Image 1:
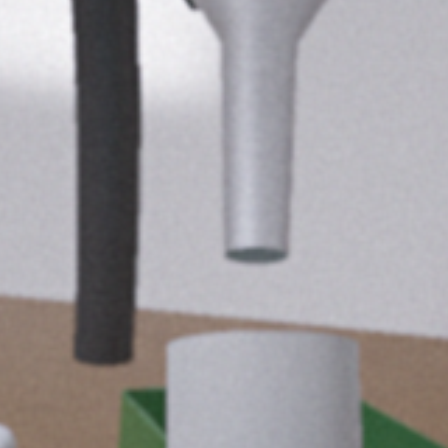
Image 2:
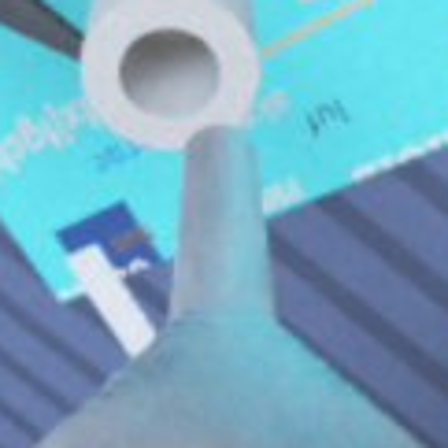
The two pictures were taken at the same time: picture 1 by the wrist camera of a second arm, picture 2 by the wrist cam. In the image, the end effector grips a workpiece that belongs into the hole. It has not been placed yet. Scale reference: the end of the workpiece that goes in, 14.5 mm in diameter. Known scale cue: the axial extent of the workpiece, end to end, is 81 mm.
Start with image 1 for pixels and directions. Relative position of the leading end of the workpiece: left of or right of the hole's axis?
Left
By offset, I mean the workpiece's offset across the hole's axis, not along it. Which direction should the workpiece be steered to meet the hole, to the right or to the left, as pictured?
It should be steered to the right.
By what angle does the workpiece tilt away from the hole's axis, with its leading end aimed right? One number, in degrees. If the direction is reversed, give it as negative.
-1
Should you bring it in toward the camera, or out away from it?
In toward the camera
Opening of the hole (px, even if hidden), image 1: (262, 346)
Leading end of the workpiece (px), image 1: (256, 255)
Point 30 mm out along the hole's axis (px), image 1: (260, 168)
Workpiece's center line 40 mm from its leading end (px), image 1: (258, 47)
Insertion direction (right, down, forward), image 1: [0.01, 0.99, -0.16]
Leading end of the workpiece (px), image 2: (219, 154)
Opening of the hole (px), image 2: (169, 74)
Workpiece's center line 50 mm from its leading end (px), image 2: (224, 390)
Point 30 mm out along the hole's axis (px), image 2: (164, 177)
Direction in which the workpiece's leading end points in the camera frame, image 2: [0.00, -0.67, 0.74]
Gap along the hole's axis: 17.6 mm
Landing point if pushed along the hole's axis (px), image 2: (218, 97)
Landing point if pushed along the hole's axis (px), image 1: (257, 354)
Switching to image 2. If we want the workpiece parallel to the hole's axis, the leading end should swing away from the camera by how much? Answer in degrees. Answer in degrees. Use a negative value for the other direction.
1
